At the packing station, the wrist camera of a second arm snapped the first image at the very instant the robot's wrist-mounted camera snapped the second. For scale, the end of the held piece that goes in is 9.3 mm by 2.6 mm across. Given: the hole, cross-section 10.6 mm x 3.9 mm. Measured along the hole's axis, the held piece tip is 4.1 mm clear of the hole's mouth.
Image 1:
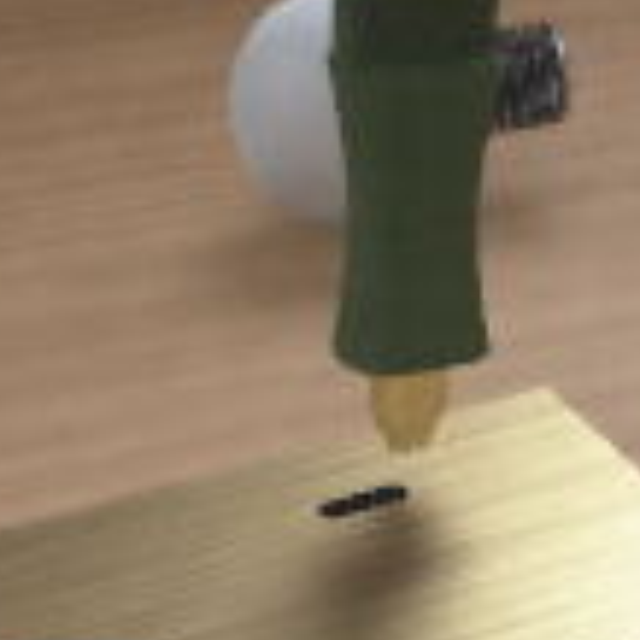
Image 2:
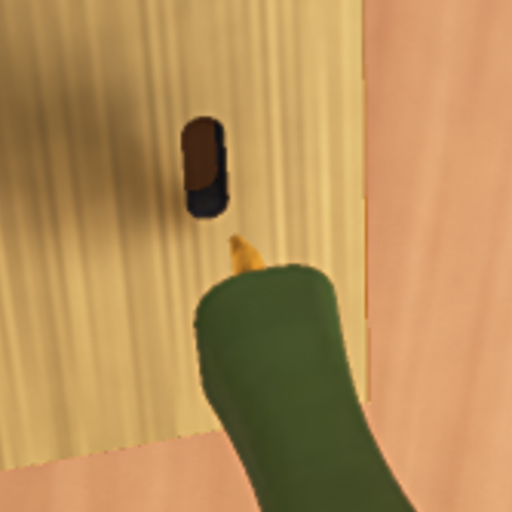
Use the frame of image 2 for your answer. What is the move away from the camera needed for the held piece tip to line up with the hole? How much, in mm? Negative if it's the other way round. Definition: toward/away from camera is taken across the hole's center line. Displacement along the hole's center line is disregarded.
-6.6
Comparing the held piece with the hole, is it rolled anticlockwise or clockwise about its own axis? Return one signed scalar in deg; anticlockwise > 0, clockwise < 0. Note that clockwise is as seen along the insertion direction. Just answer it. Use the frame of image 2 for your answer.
3
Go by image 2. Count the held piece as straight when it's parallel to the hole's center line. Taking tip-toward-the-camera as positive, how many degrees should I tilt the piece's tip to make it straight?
-5 degrees
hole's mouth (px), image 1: (363, 501)
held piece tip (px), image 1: (409, 448)
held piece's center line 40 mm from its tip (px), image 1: (415, 59)
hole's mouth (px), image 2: (205, 168)
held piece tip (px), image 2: (237, 253)
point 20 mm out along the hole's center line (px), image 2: (259, 301)
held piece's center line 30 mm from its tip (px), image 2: (324, 499)
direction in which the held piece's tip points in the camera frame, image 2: [-0.32, -0.69, 0.65]
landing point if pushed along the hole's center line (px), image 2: (226, 227)
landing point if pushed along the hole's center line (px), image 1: (411, 480)
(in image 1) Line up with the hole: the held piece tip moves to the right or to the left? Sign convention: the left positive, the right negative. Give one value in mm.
5.6
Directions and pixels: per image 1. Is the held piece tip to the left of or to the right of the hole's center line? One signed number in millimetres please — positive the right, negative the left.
5.6
